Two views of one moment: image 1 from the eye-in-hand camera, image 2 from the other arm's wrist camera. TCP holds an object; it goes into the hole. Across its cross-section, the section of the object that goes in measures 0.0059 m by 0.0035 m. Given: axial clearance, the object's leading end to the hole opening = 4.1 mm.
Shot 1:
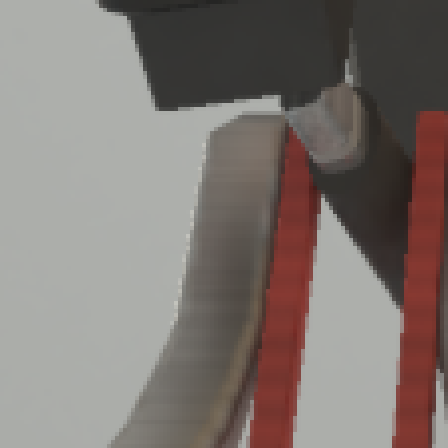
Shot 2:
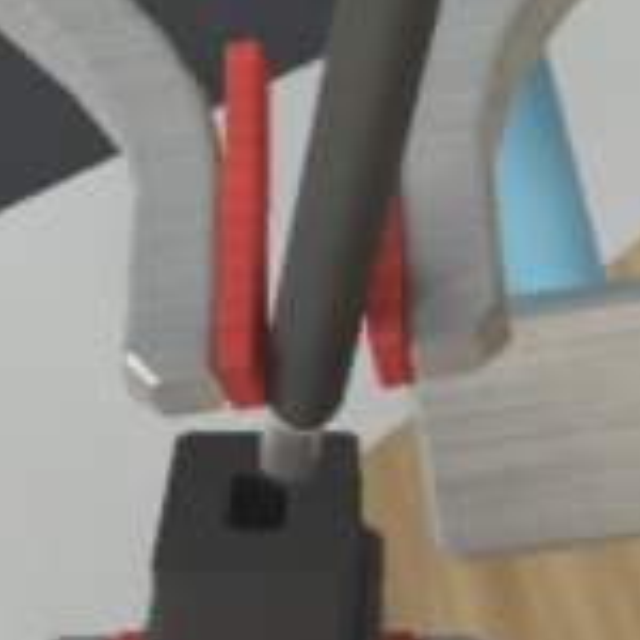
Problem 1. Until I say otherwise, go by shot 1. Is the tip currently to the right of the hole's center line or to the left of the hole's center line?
right

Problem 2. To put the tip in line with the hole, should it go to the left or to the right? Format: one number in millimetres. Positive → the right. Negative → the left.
-2.0

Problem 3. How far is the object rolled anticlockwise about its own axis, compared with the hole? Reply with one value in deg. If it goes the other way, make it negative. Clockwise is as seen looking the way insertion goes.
1.0

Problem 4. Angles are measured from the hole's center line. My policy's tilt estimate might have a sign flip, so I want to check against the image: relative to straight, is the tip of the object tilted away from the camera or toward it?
The tip is tilted toward the camera.

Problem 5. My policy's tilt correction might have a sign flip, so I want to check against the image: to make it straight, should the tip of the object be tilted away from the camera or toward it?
The tip should be tilted away from the camera.

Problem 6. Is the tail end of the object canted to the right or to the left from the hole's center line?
right

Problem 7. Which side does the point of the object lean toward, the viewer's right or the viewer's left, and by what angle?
The viewer's left, 13.8°

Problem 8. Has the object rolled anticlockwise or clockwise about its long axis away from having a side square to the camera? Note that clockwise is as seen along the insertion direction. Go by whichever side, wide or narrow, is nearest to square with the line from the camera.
anticlockwise
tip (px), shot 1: (302, 77)
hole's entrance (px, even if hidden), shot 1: (260, 32)
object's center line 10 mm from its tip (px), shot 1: (360, 165)
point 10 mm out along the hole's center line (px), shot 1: (291, 147)
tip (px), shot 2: (288, 448)
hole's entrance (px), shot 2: (259, 499)
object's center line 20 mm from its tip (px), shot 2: (339, 220)
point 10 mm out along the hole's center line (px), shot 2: (252, 374)
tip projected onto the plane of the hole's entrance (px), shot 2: (290, 498)
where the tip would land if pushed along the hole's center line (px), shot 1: (290, 28)
